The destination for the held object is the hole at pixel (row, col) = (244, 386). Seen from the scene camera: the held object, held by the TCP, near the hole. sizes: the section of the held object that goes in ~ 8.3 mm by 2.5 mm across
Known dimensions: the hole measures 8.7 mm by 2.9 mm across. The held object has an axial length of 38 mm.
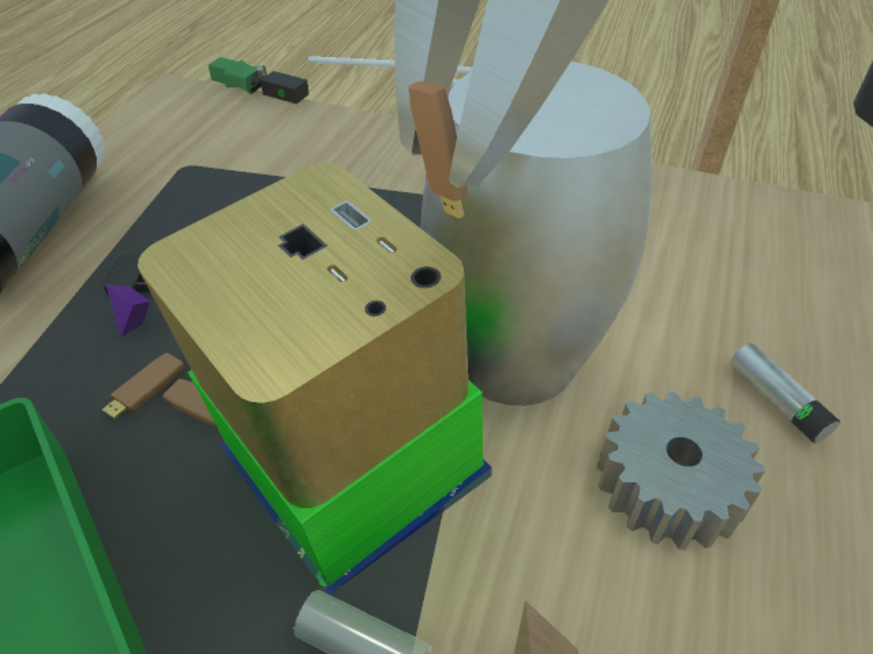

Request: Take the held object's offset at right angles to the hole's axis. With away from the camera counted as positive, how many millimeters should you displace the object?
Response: -1.4 mm

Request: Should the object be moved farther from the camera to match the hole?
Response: No

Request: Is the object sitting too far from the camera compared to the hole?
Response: Yes

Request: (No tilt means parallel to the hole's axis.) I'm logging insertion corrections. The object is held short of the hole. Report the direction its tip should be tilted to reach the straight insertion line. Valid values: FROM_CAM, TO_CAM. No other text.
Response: FROM_CAM

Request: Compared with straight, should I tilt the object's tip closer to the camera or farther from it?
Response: Farther from the camera.

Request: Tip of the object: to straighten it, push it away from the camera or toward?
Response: Away

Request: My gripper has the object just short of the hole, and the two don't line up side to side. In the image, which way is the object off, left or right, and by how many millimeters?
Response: Right, 21.0 mm

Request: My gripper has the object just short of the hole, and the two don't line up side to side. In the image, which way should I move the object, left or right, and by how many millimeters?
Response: Left, 21.0 mm

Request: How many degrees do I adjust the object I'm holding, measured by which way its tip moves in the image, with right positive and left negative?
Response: -8°

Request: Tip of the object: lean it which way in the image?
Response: Left

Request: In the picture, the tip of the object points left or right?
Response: right
